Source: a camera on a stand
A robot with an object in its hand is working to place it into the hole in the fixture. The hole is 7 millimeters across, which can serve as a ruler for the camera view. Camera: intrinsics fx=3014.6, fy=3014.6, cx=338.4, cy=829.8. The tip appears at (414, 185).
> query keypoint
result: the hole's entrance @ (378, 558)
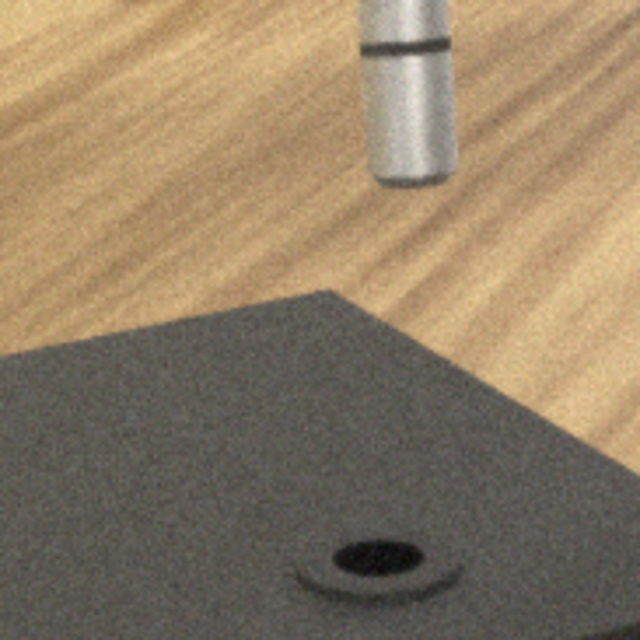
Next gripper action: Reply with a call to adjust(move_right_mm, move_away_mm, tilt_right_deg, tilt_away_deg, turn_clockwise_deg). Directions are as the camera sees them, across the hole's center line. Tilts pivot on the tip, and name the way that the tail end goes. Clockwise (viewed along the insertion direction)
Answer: adjust(-3.3, 1.6, 2, -11, 0)
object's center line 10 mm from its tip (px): (404, 38)
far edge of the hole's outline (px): (378, 539)
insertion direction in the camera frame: [0.04, 0.87, 0.48]
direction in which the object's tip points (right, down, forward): [0.07, 0.95, 0.31]
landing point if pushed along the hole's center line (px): (423, 565)
